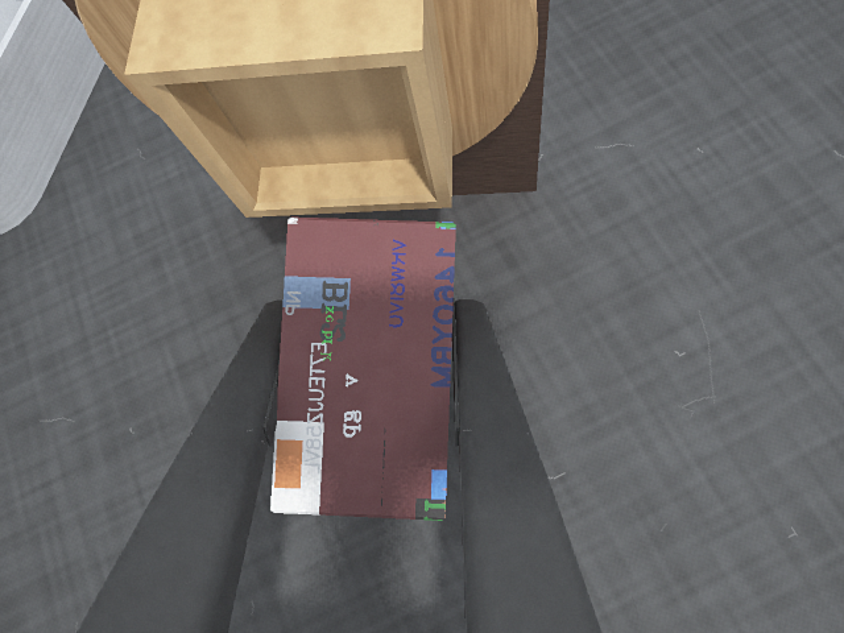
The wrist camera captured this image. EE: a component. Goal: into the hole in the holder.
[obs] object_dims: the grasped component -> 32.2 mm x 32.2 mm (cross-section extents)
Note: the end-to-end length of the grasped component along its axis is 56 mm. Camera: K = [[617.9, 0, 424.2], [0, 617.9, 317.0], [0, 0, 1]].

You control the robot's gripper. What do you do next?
Tilt the component's back end 14° to the near side, pivoting on its tip. Turn it 7° counterclockwise, as seen from its back end. Move the component 14.0 mm left and 20.6 mm to the near side. Then slide it straight in.
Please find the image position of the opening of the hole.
[314, 152]
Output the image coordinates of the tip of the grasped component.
[379, 237]
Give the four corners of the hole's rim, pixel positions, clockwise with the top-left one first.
[162, 90], [399, 71], [431, 199], [256, 207]
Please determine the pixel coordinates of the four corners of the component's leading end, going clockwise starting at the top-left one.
[292, 217], [452, 222], [450, 253], [322, 248]
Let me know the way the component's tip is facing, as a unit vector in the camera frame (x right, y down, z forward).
[0.04, -1.00, 0.09]
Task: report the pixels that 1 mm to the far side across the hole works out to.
3.0
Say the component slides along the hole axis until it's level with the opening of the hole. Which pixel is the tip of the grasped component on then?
[381, 211]
